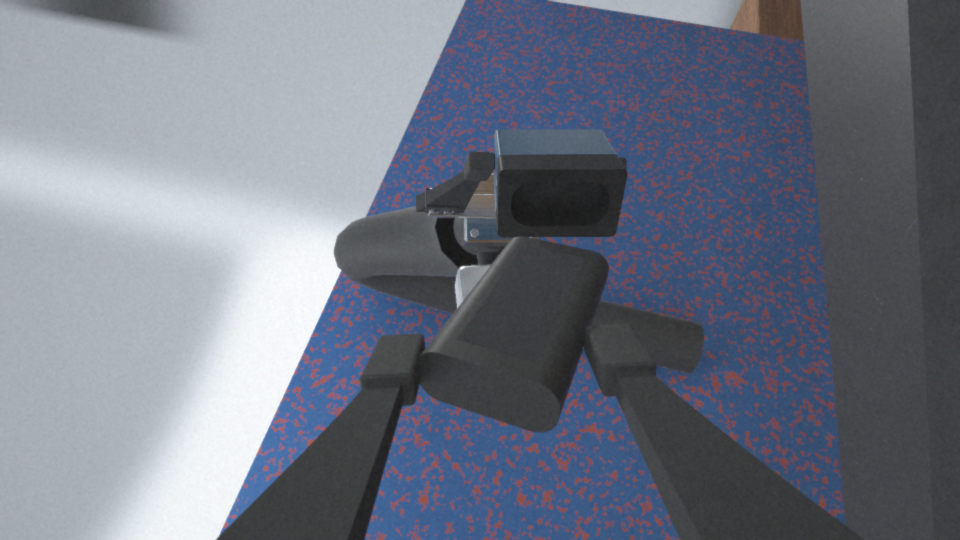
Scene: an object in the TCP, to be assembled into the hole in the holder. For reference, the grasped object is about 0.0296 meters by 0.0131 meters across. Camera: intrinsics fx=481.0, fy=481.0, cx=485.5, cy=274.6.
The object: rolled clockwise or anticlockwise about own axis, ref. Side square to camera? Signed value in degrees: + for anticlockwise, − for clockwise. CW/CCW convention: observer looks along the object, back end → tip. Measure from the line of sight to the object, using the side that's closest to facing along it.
19
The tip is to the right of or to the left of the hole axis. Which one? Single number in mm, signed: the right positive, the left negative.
-6.1
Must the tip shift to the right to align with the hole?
Yes
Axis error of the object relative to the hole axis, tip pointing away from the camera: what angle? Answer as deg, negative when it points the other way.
12
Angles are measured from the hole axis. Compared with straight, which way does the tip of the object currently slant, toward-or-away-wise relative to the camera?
Away from the camera
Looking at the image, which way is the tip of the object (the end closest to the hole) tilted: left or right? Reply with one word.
right
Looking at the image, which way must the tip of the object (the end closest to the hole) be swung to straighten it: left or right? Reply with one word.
left
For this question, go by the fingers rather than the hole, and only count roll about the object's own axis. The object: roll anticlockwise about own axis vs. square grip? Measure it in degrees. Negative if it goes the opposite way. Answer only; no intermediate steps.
-5
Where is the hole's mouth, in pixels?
[560, 204]
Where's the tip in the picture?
[555, 263]
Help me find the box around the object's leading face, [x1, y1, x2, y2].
[506, 236, 608, 290]
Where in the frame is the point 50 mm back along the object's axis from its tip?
[491, 378]
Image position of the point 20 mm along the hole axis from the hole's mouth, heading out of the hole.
[569, 235]
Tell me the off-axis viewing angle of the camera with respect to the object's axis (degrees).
32°
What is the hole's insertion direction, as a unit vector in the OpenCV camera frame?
[-0.02, -0.59, 0.80]
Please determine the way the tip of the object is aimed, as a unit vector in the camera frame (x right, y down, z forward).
[0.37, -0.48, 0.80]
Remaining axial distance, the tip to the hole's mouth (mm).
35.0 mm
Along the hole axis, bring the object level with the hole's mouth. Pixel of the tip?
[541, 205]
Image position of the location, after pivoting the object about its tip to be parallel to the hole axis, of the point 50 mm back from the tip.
[589, 408]
